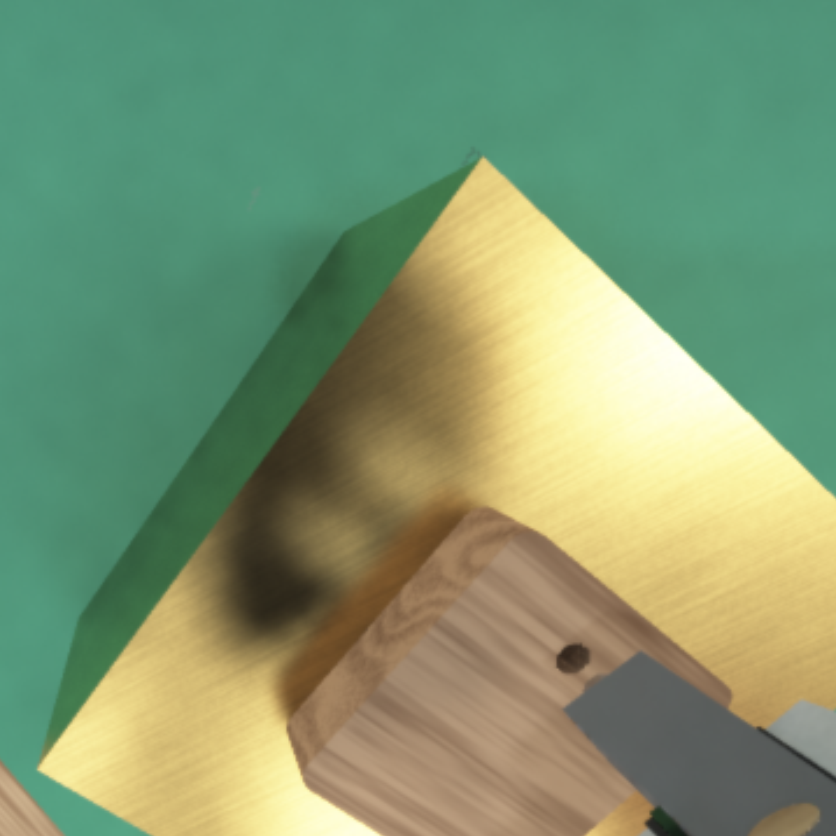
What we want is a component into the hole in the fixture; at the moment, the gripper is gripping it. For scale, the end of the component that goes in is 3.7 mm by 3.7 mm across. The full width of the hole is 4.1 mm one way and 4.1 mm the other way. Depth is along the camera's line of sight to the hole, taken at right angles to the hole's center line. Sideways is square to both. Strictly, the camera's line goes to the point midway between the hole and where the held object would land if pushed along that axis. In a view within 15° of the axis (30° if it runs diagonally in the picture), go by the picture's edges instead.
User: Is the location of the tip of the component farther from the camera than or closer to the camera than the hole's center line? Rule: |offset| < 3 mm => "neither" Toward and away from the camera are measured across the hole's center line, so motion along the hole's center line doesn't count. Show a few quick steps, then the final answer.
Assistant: Leading end at (599, 688), hole at (573, 659)
Gap along the axis ≈ 10.5 mm
Pushed straight in, it lands at (557, 654)
Its miss has a component of 14.0 px closer to the camera
Scale that way ≈ 6.68 px/mm
Offset = 14.0 / 6.68 = 2.1 mm
Answer: neither
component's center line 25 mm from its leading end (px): (740, 805)
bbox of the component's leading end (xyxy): [582, 673, 616, 702]
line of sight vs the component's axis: 37°
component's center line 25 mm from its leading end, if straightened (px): (743, 804)
